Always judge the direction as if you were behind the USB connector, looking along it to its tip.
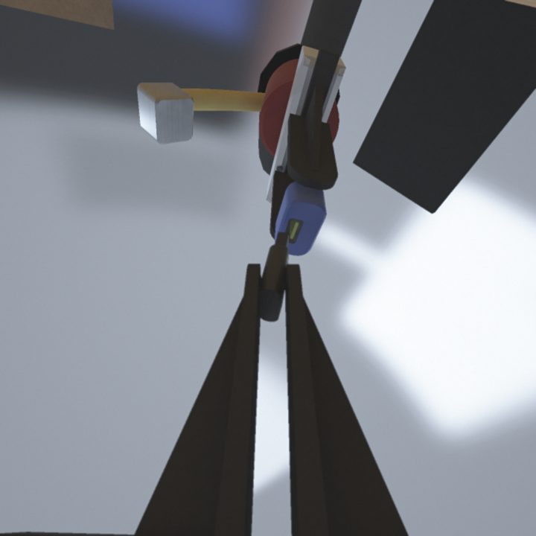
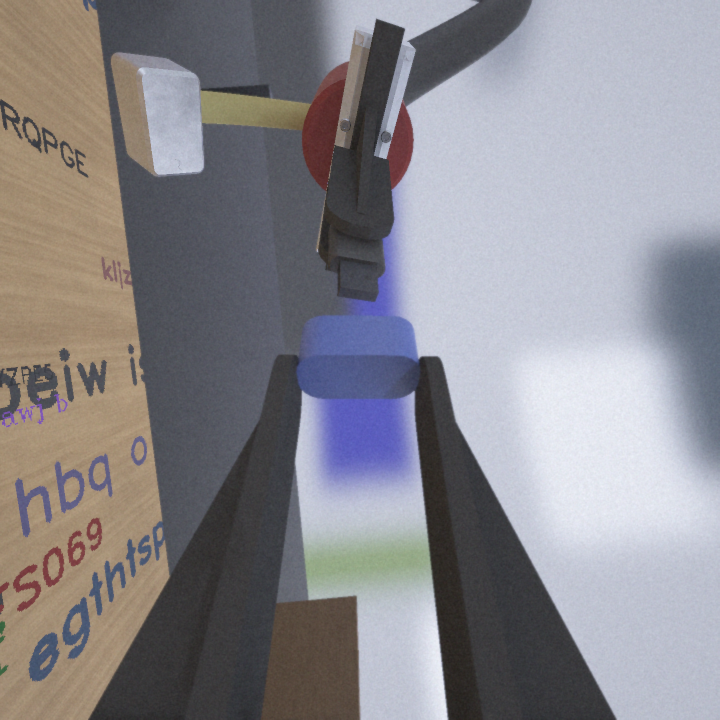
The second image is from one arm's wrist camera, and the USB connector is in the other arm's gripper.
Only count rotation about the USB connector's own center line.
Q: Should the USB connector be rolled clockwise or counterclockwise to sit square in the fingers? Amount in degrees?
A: Counterclockwise, 0.3°
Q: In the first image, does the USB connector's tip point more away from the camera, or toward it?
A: Away
